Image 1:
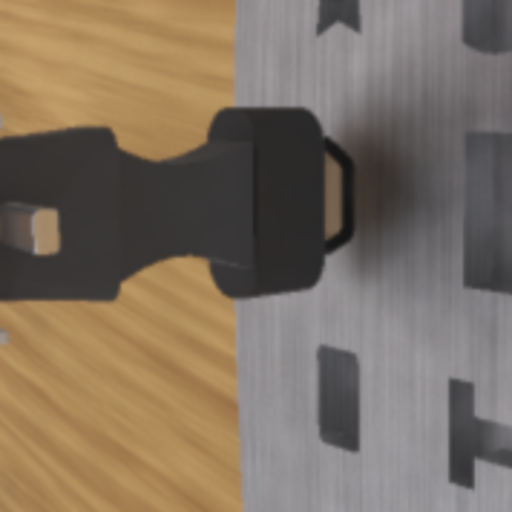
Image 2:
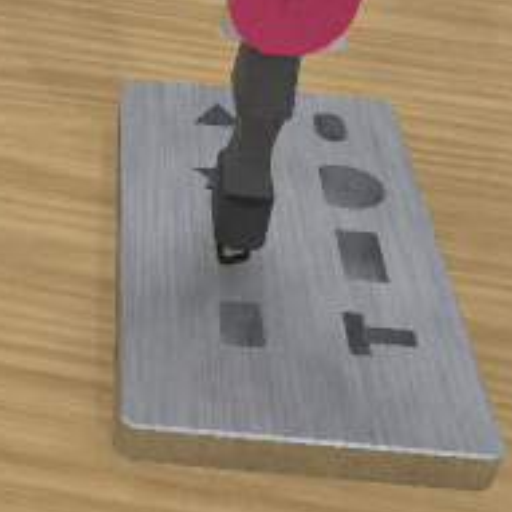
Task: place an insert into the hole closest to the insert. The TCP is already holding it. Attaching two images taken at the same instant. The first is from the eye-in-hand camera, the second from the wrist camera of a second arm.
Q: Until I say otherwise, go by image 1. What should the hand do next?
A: It's lined up and straight, so push it straight in.
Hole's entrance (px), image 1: [336, 197]
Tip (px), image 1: [329, 196]
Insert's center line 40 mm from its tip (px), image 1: [59, 215]
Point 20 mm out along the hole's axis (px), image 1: [214, 205]
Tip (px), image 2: [233, 239]
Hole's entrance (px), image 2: [232, 244]
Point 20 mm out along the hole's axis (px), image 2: [247, 166]
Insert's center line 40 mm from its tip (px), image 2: [265, 74]
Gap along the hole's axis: 0.0012 m
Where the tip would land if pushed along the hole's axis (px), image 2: [232, 244]
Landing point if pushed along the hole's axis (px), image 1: [336, 196]
